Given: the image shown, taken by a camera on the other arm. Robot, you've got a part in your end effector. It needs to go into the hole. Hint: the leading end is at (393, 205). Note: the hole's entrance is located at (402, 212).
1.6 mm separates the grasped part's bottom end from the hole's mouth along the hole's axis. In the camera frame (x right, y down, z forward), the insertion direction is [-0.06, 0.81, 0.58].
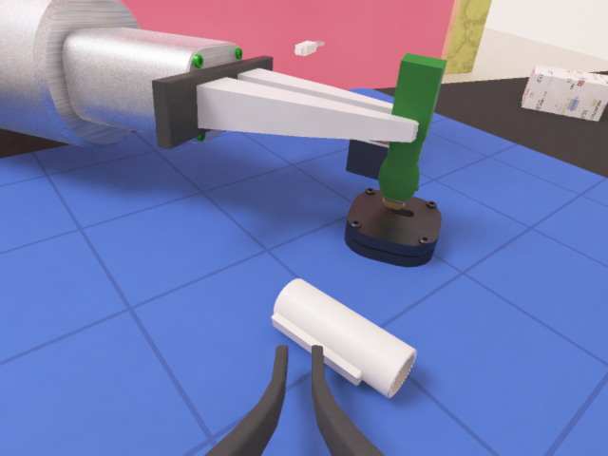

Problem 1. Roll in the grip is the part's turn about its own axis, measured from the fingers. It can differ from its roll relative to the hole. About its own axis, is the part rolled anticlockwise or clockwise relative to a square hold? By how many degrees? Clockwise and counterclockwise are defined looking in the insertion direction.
Clockwise, 5°

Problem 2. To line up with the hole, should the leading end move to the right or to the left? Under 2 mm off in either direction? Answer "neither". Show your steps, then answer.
Leading end at (393, 205), hole at (402, 212)
Gap along the axis ≈ 1.6 mm
Pushed straight in, it lands at (392, 208)
Its miss has a component of 11.1 px to the left
Scale that way ≈ 2.25 px/mm
Offset = 11.1 / 2.25 = 4.9 mm
=> Right

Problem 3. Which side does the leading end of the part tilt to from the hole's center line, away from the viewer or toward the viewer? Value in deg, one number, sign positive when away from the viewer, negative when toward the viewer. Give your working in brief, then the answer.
If it were straight, the part would be seen about 60° from end-on
It's seen about 50° from end-on
Its upper end leans 60 - 50 = 10° toward the viewer, so its leading end points away from the viewer
=> 10

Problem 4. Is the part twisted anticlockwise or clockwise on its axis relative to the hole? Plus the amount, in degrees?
Clockwise, 6°

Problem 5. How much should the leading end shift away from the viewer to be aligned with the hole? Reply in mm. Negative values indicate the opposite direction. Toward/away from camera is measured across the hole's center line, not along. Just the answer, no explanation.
-1.7

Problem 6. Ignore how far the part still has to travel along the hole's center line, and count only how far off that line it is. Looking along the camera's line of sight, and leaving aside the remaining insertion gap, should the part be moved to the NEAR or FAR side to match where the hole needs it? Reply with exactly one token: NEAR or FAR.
NEAR
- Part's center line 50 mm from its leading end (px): (414, 103)
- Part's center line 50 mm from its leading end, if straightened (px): (416, 94)
